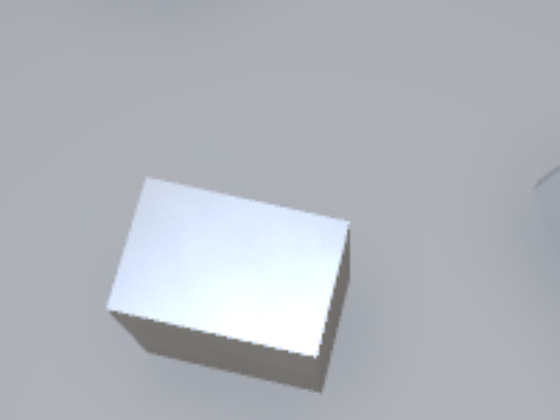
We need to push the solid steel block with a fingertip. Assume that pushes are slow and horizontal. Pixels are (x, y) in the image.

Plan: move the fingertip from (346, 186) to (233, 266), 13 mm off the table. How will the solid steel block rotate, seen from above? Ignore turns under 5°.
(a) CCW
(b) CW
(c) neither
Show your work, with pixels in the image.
In the image, it goes mostly left.
The center of mass is at (240, 292). Projected to the push's height, it's at (246, 307).
The push's line passes above the center of mass.
Pushing left, above the center of mass, turns it counterclockwise.
Answer: a
